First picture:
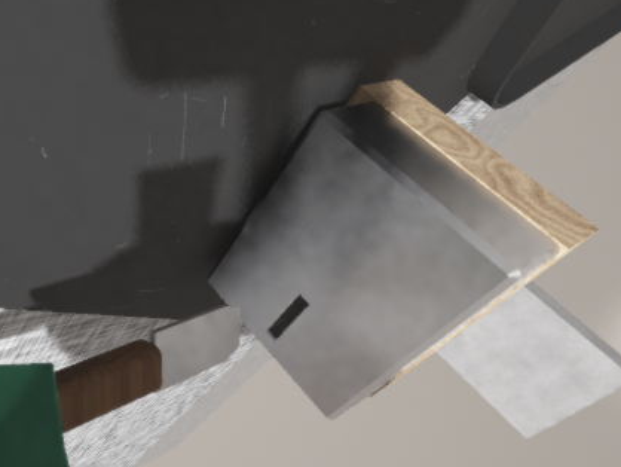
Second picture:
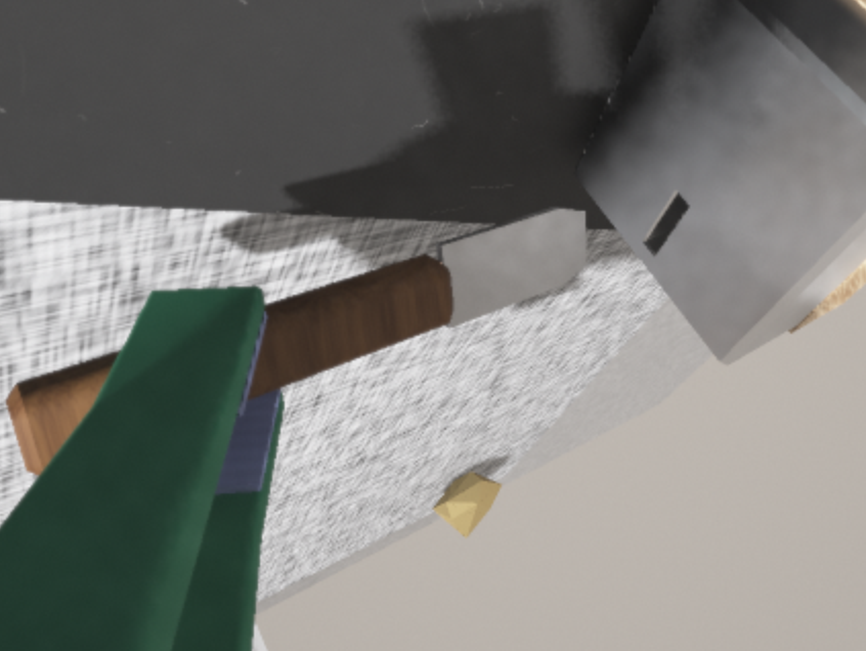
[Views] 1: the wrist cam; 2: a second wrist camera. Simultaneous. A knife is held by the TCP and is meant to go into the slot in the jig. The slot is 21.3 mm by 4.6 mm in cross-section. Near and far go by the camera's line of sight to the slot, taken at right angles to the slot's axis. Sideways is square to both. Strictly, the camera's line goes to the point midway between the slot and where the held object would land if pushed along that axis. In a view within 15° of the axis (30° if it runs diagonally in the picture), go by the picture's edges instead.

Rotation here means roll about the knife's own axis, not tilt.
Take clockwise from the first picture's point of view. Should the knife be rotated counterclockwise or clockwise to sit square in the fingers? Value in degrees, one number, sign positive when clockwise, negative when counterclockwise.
15

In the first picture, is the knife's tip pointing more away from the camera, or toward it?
Away
